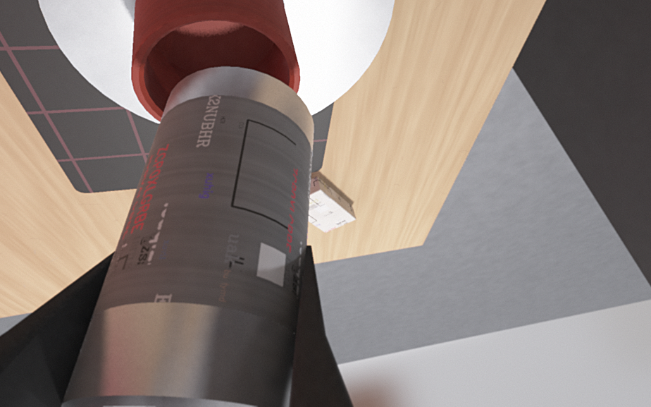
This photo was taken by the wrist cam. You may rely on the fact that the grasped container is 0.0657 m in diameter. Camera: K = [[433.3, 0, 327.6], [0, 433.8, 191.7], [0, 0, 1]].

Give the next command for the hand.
Swing the grasped container's tail end 13.3° to the right, pivoting on its leading end. Shift the grasped container 8 mm to the left and 4 mm nearer to the camera. Then guide it straight in.
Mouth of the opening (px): (220, 85)
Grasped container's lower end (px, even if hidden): (242, 122)
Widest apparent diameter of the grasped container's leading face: 139 px
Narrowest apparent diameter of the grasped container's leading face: 94 px
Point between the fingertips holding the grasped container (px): (219, 258)
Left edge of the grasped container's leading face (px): (174, 116)
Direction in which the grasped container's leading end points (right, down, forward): [0.03, -0.81, 0.58]
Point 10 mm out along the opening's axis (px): (221, 100)
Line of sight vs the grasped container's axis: 46.7°
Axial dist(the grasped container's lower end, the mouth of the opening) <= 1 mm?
No
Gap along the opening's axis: 21 mm
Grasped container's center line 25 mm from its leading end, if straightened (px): (248, 165)
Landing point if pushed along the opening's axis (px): (238, 90)
